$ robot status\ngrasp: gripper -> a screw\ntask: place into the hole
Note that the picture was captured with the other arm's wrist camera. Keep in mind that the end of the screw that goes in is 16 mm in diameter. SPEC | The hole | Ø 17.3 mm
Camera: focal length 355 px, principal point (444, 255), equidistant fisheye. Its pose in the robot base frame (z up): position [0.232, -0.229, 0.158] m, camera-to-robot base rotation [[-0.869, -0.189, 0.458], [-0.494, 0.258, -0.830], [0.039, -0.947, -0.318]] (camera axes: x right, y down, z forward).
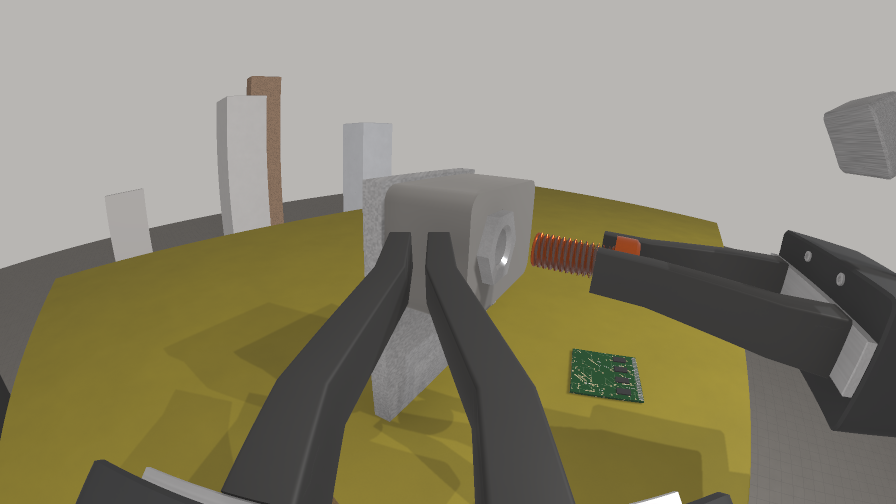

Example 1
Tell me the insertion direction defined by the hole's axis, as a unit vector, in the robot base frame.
[1.00, 0.00, 0.00]

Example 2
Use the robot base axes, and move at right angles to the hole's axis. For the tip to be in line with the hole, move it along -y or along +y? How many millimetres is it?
+y, 1 mm

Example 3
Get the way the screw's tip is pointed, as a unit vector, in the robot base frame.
[1.00, 0.00, 0.00]

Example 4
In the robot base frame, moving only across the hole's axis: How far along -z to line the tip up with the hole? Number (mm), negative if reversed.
2
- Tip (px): (535, 249)
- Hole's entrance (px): (503, 247)
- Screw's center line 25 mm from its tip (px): (590, 260)
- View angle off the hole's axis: 72°

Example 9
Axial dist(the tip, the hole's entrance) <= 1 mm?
No
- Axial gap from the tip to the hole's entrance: 15 mm
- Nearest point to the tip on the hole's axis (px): (534, 253)
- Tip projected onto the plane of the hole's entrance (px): (504, 243)
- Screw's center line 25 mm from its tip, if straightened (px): (590, 260)
